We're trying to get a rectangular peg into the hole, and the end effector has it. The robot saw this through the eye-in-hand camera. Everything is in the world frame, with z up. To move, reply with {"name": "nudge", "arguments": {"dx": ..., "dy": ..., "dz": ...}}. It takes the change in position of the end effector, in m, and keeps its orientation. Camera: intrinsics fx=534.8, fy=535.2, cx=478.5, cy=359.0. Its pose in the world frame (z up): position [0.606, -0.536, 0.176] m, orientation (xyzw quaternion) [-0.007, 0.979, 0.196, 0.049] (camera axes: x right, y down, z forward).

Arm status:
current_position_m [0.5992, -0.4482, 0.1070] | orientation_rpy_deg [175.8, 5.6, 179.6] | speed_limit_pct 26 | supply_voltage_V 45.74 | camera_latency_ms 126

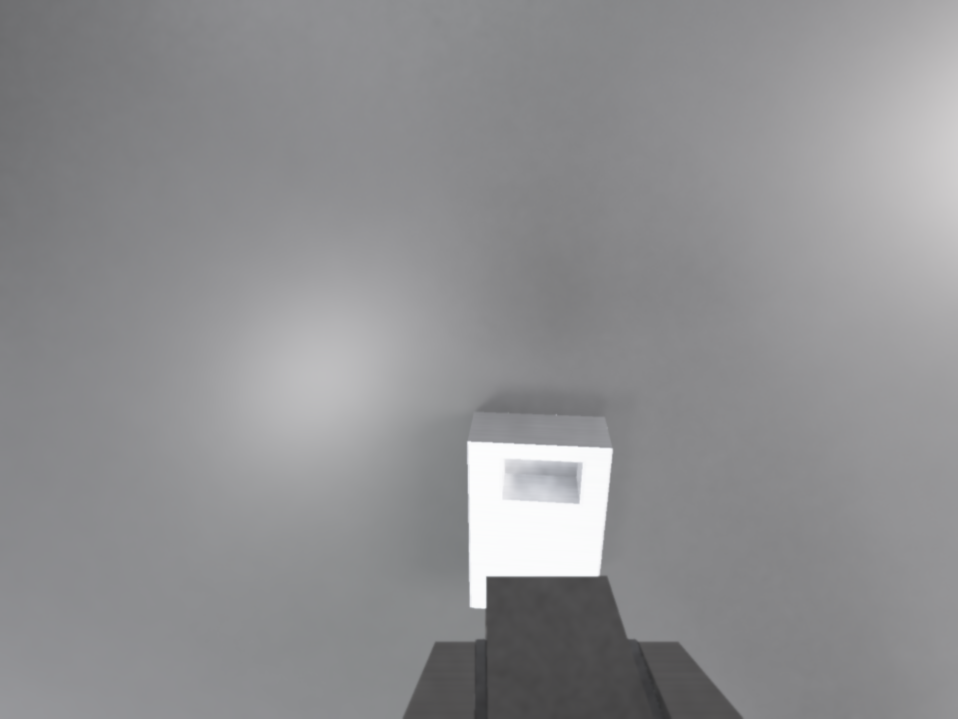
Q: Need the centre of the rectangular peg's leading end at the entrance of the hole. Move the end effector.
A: {"name": "nudge", "arguments": {"dx": -0.0008, "dy": 0.0200, "dz": -0.0690}}
